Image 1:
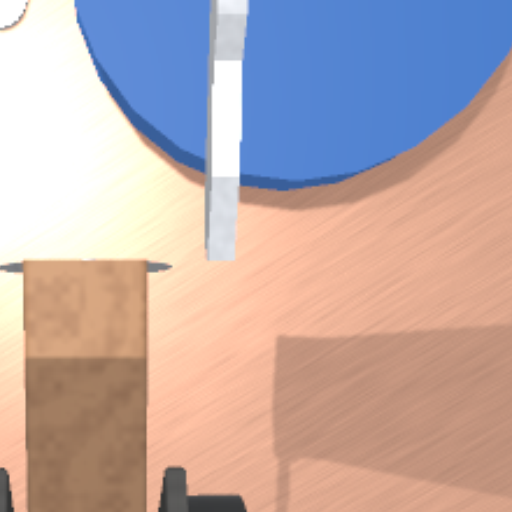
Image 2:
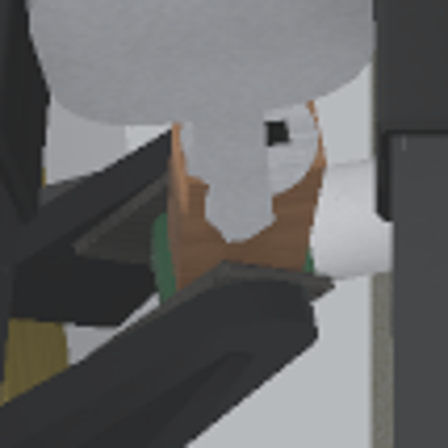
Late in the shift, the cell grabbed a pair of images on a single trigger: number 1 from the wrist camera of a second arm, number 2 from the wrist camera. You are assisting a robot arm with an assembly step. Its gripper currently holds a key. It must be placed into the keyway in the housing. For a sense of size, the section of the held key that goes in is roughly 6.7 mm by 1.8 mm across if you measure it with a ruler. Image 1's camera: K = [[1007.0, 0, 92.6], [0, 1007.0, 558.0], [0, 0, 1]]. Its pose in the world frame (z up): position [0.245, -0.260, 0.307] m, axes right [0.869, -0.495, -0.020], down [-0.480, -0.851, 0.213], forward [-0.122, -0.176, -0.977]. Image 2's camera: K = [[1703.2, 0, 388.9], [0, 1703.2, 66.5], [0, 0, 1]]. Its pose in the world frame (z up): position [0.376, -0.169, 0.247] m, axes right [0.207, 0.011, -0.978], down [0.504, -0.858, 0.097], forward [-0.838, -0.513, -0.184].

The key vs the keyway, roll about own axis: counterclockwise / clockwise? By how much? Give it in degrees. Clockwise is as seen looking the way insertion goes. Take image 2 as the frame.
Clockwise, 2.6°

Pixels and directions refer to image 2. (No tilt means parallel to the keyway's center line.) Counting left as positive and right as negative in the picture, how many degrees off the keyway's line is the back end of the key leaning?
6.3°

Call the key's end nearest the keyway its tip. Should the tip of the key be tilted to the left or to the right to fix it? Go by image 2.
The tip should be tilted to the left.

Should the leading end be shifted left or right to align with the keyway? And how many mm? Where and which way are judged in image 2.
0 mm

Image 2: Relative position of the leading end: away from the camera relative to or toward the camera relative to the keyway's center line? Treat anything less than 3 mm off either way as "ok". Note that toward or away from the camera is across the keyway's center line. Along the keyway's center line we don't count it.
Toward

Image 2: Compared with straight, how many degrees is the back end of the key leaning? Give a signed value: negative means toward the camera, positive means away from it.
-1.9°

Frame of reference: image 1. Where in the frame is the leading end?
(219, 259)

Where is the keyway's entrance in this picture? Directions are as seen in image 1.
(84, 268)

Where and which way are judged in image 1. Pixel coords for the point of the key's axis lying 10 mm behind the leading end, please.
(225, 103)

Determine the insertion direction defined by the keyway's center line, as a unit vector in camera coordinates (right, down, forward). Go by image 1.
[0.01, 0.98, 0.19]

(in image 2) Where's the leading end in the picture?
(236, 231)

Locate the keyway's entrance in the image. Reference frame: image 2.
(249, 136)

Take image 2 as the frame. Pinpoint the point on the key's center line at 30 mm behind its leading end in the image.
(213, 67)

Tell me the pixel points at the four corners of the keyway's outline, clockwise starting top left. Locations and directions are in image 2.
(208, 129), (286, 120), (291, 143), (212, 153)

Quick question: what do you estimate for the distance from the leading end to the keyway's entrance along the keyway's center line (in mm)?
0 mm

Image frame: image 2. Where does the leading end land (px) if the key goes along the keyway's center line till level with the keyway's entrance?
(236, 232)

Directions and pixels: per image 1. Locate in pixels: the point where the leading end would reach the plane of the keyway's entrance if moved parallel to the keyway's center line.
(219, 263)

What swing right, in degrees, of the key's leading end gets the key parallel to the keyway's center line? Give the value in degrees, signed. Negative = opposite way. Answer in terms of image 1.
+0.5
